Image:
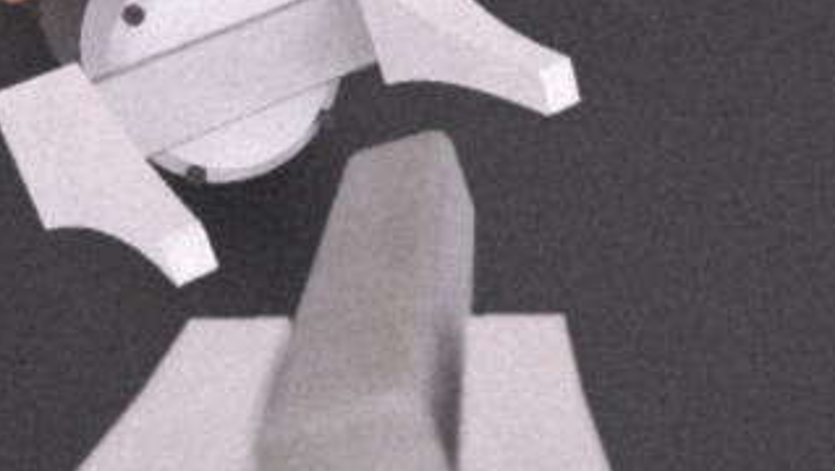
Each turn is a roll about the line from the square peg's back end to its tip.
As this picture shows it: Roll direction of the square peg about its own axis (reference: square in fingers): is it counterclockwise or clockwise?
Counterclockwise
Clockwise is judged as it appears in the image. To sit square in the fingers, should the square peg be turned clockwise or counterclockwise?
Clockwise
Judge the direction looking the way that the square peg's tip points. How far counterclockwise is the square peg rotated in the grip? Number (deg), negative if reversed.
16
